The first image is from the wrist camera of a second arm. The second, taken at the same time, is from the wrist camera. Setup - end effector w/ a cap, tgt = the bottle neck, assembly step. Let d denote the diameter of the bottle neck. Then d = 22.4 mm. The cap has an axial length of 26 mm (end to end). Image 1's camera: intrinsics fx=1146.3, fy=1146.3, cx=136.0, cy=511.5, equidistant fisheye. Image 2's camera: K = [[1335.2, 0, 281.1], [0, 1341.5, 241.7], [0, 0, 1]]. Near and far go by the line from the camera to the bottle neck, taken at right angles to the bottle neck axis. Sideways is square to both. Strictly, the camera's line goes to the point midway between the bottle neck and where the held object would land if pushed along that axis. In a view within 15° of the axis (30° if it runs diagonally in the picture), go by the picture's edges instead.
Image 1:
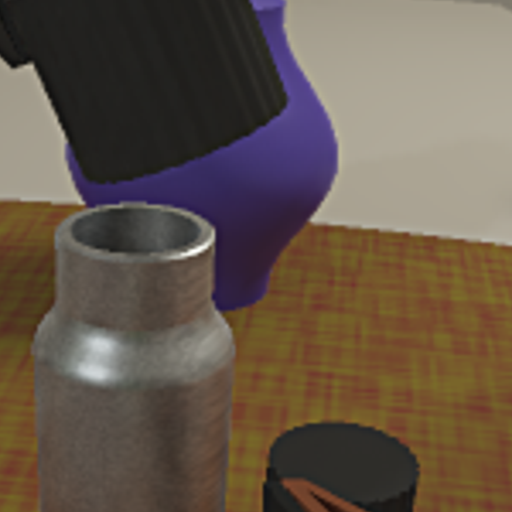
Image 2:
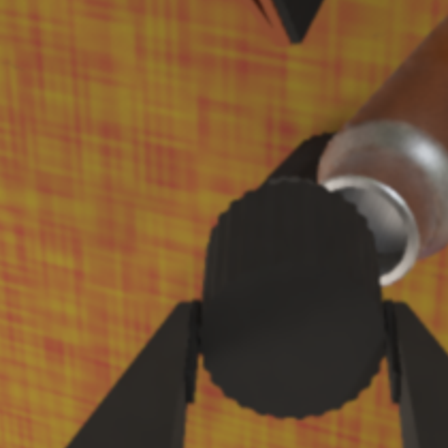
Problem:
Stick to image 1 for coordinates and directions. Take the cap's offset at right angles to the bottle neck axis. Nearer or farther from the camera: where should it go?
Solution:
farther

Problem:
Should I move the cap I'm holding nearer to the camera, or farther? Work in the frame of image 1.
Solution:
I should move it farther.

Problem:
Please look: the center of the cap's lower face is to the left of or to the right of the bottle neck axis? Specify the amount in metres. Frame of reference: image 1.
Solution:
Right, 0.0066 m

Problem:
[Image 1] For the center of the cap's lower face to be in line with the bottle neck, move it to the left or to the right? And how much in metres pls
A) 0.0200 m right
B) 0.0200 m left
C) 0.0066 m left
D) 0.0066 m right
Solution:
C

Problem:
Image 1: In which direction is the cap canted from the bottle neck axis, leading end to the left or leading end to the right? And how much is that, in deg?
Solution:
Right, 22.9°

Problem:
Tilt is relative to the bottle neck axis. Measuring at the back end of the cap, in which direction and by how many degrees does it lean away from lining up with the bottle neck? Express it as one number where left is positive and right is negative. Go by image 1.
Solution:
+22.9°

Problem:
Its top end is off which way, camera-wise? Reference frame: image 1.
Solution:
Away from the camera.

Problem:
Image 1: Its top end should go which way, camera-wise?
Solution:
Toward the camera.

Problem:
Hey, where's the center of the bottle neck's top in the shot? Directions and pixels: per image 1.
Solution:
(135, 229)

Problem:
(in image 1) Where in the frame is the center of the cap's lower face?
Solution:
(185, 136)

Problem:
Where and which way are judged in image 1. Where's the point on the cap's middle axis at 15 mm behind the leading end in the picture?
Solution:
(142, 34)

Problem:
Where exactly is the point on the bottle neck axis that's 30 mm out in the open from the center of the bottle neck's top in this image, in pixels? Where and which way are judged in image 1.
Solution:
(137, 19)

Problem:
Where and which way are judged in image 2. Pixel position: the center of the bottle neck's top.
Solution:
(358, 233)

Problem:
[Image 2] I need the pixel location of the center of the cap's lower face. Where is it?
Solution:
(291, 256)

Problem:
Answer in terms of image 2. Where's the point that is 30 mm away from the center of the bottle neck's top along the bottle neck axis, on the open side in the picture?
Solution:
(293, 317)

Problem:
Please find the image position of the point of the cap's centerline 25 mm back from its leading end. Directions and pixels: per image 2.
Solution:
(292, 338)

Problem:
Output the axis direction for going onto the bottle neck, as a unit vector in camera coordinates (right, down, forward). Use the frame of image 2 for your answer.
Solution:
[0.39, -0.45, 0.80]

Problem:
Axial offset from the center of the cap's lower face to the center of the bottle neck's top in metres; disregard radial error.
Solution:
0.0145 m

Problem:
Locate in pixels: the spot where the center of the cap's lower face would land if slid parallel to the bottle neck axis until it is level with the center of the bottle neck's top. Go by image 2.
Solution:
(322, 219)

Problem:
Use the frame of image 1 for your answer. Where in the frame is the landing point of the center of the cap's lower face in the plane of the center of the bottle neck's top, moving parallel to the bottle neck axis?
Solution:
(182, 236)
